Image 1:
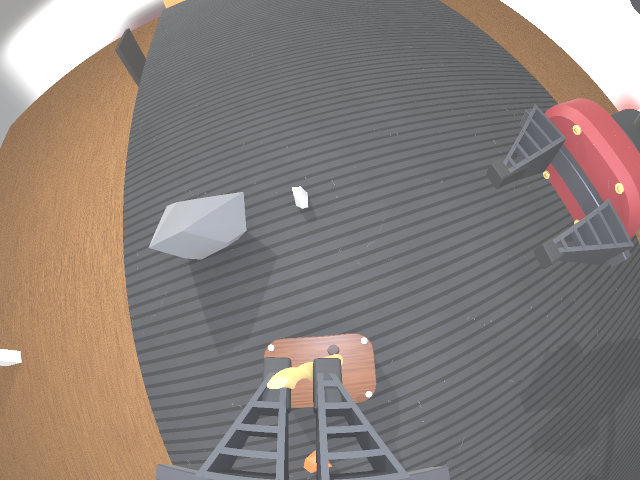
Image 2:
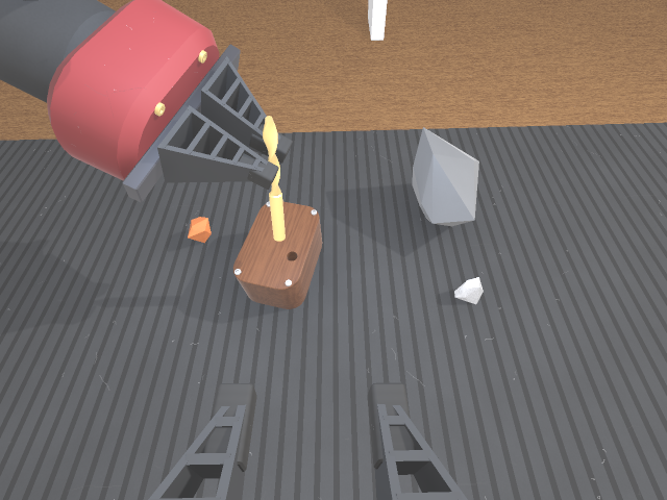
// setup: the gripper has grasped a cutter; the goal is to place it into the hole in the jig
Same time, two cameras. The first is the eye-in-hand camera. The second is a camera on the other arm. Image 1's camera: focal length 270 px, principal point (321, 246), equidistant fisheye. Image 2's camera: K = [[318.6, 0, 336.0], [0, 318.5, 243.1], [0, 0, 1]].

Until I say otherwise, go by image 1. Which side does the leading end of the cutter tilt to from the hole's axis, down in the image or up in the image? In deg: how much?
0 deg
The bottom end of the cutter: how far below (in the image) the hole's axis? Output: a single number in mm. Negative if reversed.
4
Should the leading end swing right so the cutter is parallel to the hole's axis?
no
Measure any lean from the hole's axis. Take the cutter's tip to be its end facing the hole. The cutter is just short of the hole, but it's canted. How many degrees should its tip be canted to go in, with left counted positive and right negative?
+15°
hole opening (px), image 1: (333, 350)
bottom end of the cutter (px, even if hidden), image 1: (337, 360)
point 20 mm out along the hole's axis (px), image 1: (333, 352)
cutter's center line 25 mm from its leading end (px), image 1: (324, 365)
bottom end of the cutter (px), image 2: (279, 238)
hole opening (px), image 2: (292, 256)
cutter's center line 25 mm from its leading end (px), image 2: (276, 205)
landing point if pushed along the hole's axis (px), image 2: (285, 256)
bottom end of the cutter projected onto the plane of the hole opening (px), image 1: (336, 356)
